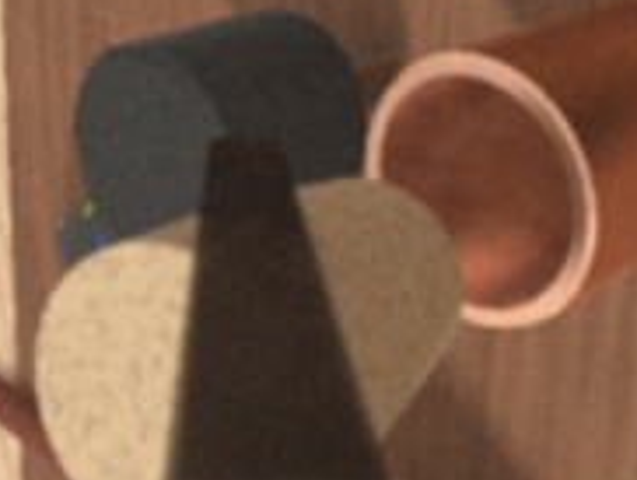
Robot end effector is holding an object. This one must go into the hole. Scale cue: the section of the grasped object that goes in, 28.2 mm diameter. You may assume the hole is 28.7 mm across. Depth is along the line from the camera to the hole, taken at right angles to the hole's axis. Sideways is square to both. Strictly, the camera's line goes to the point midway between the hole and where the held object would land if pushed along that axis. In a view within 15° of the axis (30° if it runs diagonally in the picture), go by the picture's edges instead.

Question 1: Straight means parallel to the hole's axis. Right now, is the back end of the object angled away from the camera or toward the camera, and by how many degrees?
Toward the camera, 13.7 degrees

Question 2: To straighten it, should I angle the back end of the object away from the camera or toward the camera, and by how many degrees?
Away from the camera, 13.7 degrees

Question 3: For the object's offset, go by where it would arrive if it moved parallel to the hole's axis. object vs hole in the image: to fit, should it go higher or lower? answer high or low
high

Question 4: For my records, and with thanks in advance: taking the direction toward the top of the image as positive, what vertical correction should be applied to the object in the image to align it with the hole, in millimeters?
+4.0 mm

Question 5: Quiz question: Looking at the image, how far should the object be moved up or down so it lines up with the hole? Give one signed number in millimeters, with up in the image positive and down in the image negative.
+4.0 mm

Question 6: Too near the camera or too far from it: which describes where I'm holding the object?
Too far from it.

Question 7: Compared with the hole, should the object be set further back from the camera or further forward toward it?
Further forward

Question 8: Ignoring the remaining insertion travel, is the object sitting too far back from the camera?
Yes.
